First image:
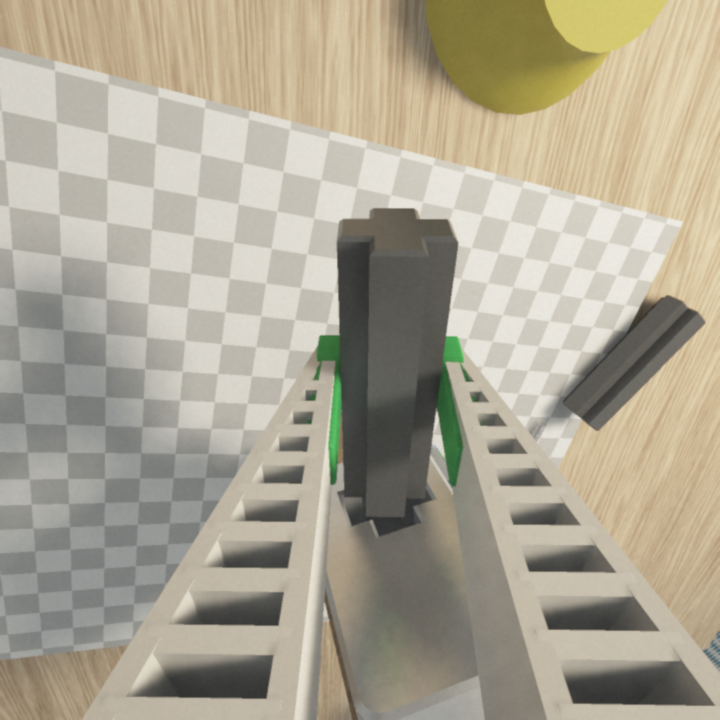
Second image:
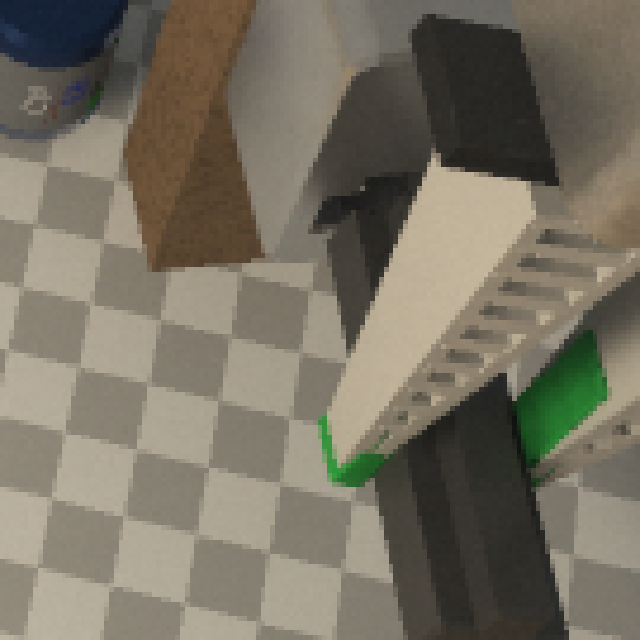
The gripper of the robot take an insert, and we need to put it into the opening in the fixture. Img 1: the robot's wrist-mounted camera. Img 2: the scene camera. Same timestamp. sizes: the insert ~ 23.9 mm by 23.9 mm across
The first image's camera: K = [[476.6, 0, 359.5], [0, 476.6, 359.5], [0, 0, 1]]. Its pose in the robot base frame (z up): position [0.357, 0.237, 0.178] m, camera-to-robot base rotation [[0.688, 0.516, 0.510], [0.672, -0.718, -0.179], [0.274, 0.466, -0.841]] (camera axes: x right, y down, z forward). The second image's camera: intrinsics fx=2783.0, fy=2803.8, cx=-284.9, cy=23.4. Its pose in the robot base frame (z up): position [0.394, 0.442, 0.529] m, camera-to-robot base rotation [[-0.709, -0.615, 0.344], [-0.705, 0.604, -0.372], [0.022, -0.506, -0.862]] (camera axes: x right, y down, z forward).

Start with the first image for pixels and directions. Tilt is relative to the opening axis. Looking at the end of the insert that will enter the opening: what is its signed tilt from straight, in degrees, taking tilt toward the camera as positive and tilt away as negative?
-6.6°
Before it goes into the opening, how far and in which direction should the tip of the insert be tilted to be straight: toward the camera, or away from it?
6.6° toward the camera
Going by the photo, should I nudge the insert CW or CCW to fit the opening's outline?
Nudge it 17.2° CCW.
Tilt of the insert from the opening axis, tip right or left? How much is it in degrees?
left, 7.1 deg
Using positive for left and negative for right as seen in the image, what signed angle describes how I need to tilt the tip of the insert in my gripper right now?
-7.1°
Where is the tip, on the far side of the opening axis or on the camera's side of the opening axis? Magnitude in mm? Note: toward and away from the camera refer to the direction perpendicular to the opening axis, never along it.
camera's side, 0.1 mm
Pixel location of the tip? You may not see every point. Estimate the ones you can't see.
(383, 485)
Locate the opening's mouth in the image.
(385, 495)
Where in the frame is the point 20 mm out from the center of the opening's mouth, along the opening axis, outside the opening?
(378, 446)
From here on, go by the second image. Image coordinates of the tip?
(397, 230)
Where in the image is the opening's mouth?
(390, 208)
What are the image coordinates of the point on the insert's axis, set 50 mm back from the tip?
(451, 475)
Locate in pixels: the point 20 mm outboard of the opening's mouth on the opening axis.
(418, 308)
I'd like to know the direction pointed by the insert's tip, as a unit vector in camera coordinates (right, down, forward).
[-0.03, -0.78, 0.62]
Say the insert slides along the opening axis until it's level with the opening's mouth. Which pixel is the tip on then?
(390, 208)
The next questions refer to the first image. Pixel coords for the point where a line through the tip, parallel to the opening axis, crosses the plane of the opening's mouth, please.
(385, 495)
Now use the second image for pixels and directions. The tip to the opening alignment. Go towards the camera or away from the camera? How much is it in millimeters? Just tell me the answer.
0.0 mm
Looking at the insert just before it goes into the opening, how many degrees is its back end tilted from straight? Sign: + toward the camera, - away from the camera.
+9.3°
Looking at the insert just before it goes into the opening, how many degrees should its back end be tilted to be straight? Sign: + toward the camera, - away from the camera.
-9.3°
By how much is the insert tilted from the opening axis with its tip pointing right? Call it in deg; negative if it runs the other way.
2.6
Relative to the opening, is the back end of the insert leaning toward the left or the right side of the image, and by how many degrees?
Toward the left side, 2.6 degrees
